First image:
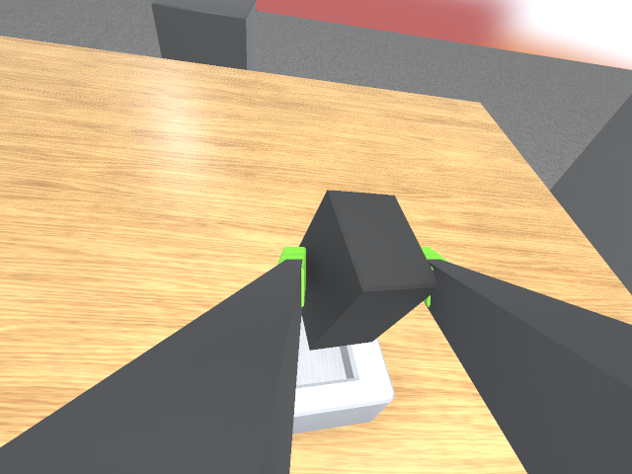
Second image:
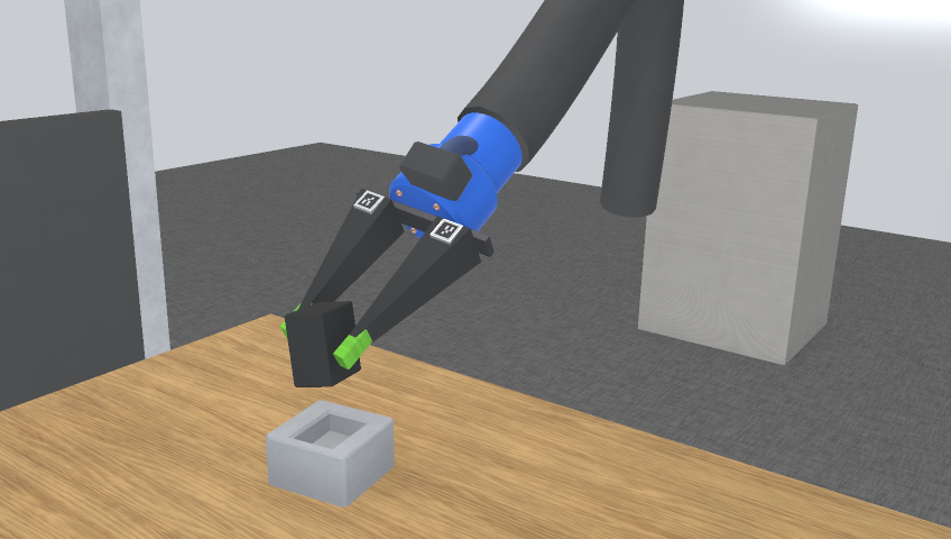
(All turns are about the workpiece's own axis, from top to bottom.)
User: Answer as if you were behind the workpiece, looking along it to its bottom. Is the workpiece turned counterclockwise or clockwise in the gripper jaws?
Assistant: Counterclockwise
